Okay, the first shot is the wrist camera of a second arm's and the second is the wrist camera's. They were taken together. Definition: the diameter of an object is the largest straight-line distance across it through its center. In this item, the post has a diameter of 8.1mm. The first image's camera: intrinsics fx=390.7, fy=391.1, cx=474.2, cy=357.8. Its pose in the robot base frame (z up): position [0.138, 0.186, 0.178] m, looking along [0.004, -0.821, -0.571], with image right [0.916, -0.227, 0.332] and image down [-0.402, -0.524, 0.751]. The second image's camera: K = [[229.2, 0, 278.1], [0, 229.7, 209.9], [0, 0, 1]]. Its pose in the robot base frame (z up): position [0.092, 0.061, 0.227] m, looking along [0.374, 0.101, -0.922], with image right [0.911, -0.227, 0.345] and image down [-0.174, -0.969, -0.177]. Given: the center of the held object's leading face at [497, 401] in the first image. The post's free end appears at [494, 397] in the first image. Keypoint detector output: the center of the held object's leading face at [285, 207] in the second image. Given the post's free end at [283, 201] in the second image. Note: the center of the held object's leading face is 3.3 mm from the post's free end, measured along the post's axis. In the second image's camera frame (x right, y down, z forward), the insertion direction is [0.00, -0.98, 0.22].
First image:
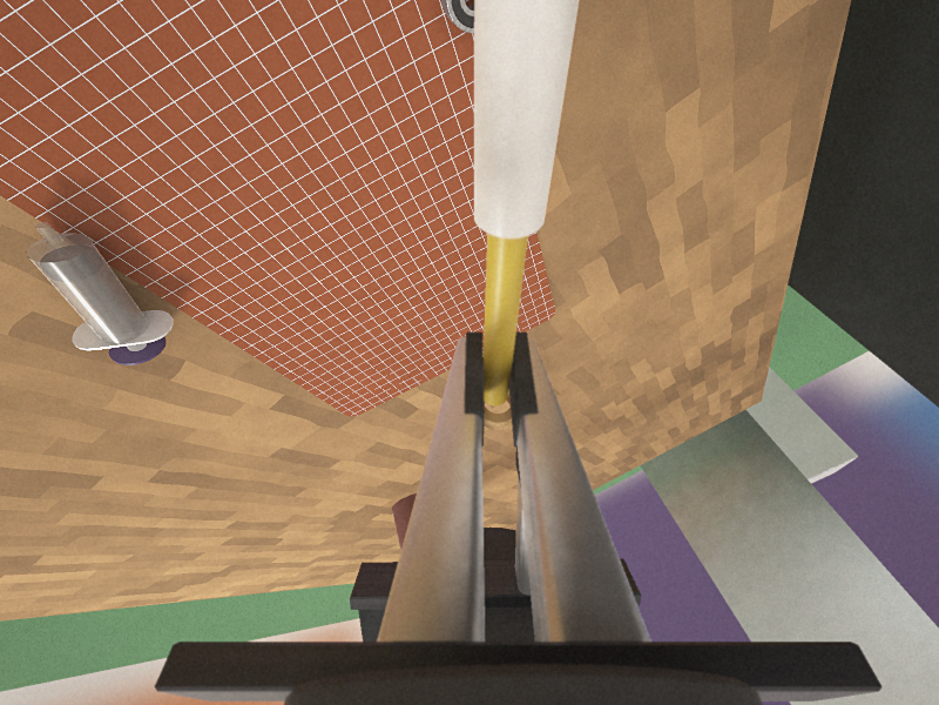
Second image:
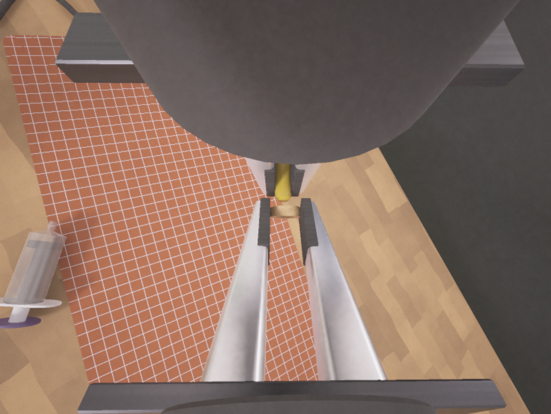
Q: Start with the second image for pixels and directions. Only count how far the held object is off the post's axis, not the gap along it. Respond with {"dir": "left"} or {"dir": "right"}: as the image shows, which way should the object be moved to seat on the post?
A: {"dir": "left"}
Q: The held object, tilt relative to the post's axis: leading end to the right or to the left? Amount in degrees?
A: 0°
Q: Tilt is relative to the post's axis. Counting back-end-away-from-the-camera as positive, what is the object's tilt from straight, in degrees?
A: 5 degrees
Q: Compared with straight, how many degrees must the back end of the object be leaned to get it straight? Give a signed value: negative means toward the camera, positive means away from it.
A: -5°
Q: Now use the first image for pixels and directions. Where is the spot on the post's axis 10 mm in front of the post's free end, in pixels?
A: [493, 413]
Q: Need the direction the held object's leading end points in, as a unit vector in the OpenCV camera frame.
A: [0.00, -0.56, -0.83]
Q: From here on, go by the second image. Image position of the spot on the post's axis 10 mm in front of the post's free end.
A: [283, 220]
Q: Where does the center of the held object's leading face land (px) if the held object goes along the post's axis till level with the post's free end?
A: [285, 201]
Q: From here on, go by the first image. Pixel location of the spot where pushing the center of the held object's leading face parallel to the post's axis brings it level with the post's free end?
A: [498, 395]
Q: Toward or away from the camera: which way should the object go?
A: Toward the camera
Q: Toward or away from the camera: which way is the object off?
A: Away from the camera
